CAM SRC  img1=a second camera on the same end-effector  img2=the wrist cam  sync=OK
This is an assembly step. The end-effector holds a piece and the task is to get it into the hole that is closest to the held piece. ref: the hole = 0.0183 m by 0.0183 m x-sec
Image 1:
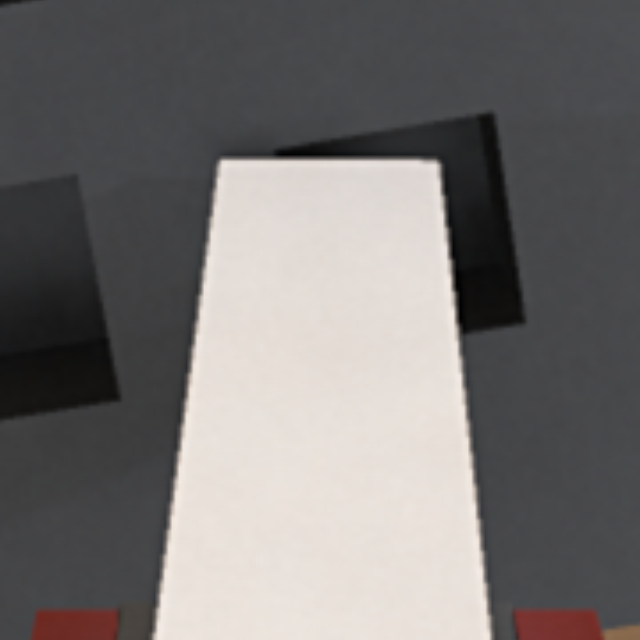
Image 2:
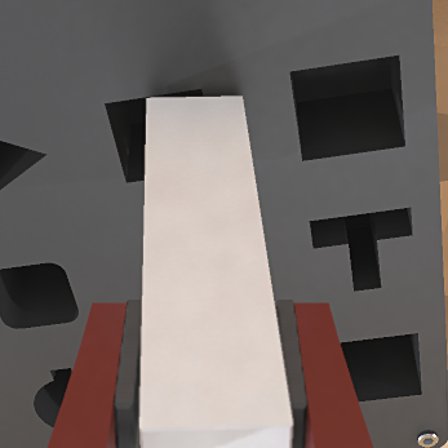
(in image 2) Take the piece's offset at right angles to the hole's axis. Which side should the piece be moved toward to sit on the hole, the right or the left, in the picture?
left
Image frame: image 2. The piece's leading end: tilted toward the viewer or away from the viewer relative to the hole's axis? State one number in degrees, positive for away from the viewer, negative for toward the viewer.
7.5
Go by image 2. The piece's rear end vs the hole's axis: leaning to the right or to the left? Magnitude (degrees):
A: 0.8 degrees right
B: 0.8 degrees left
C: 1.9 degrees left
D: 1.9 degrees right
D
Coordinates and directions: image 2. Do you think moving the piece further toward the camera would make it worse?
Yes
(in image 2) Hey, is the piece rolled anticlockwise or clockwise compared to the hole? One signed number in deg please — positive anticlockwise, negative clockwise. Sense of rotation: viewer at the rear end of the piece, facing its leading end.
-9.8
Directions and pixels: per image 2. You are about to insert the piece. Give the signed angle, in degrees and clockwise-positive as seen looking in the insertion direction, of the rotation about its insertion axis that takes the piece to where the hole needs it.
-9.8°
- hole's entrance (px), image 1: [401, 237]
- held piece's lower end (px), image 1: [327, 259]
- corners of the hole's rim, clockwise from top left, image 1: [273, 149], [494, 111], [526, 324], [310, 360]
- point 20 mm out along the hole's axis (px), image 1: [418, 299]
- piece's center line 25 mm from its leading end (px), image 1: [326, 385]
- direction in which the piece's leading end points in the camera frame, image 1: [0.05, -0.37, 0.93]
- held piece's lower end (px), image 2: [195, 139]
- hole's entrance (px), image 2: [162, 137]
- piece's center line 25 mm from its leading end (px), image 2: [199, 205]
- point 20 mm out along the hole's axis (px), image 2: [159, 200]
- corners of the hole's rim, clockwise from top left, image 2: [104, 103], [201, 88], [218, 169], [126, 183]
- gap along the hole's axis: 2.7 mm
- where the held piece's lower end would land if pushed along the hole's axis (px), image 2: [195, 131]
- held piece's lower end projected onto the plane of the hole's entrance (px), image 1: [326, 252]
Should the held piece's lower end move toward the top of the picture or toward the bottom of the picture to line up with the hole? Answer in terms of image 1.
up
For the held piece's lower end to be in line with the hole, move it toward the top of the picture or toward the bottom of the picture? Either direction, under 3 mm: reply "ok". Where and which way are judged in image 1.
ok
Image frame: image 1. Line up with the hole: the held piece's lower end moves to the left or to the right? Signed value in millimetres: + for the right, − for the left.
6.2
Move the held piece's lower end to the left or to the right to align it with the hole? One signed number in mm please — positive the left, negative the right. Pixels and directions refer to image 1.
-6.2
